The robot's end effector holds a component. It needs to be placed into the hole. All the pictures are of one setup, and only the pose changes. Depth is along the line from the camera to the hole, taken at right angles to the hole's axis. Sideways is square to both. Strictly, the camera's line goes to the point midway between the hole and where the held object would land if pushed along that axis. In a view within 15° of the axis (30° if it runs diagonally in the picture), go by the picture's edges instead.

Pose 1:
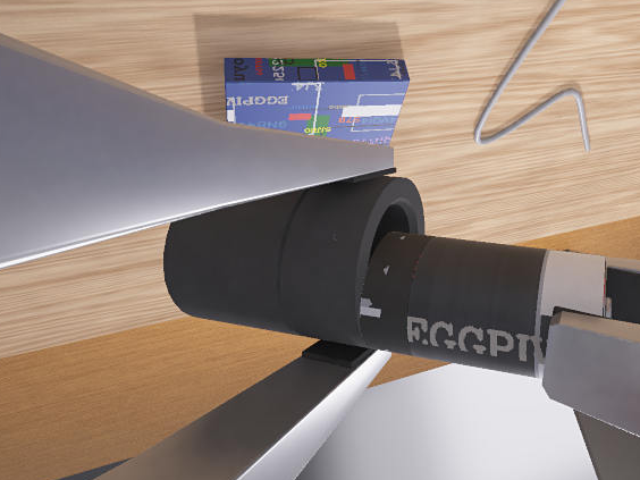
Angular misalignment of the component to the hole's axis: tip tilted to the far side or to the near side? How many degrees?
0°
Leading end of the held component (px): (384, 288)

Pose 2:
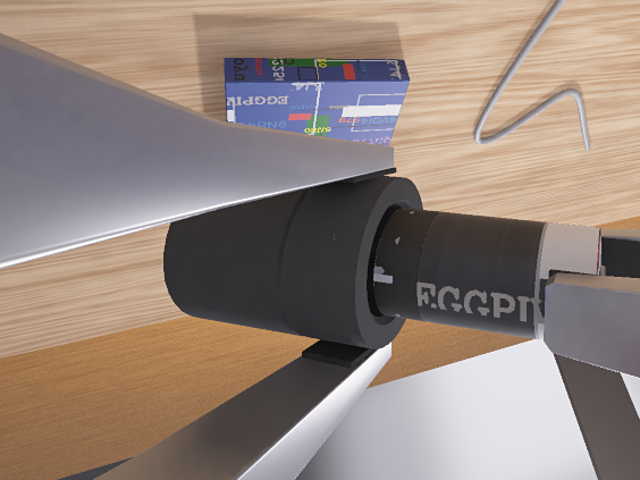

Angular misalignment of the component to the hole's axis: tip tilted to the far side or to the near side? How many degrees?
0°
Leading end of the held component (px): (395, 260)

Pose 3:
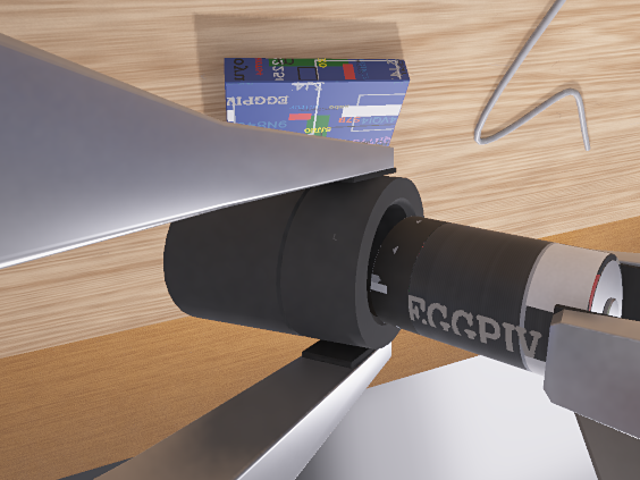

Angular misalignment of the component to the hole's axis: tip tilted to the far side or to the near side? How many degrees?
Far side, 14°
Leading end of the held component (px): (405, 269)
